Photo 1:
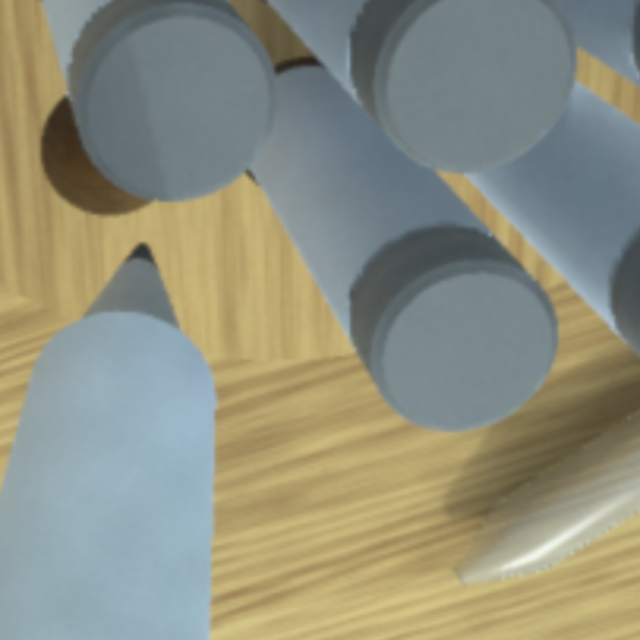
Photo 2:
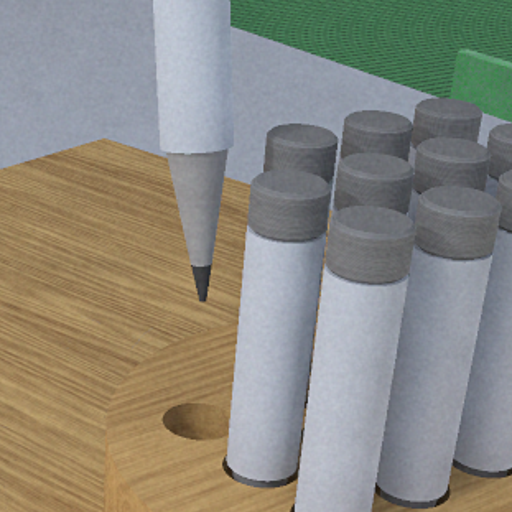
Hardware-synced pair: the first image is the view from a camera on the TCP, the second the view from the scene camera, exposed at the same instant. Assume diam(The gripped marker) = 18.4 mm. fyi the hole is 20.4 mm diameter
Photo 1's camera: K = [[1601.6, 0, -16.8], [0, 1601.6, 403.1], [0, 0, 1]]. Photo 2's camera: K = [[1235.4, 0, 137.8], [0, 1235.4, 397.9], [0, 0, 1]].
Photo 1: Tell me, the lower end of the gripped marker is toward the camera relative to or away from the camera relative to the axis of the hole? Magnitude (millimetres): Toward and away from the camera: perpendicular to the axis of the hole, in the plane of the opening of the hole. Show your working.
Photo 1: leading end at (142, 249), hole at (112, 147)
Photo 2: leading end at (202, 300), hole at (199, 421)
Let g be the gap along the axis, d the offset away from photo 1's camera, and s the offset to the right in photo 1
s ≈ -0.5 mm
In photo 1 it looks 12.8 mm out along the axis: 0.3 g + 0.95 d = 12.8
In photo 2 it looks 31.4 mm out along the axis: 0.86 g - 0.4 d - 0.3 s = 31.4
Solving: g = 37.1 mm, d = 1.7 mm
=> away, 1.7 mm
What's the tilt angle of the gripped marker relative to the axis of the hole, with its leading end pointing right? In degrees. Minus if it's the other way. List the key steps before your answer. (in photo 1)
Leading end at (142, 249)
50 mm back along its center line: (114, 443)
If it were straight, that would be at (204, 436)
The difference has a component of 86.5 px left
At about 10.77 px/mm, that's 86.5 / 10.77 = 8.0 mm
Its rear end leans asin(8.0 / 50) = 9° that way, so its leading end points right
=> 9
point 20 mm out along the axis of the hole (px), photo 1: (127, 191)
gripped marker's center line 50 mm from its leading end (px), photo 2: (195, 106)
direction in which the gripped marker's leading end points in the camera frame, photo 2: [0.06, 0.93, 0.37]
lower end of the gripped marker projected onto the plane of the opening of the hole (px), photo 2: (194, 422)
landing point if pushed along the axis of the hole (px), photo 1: (112, 158)
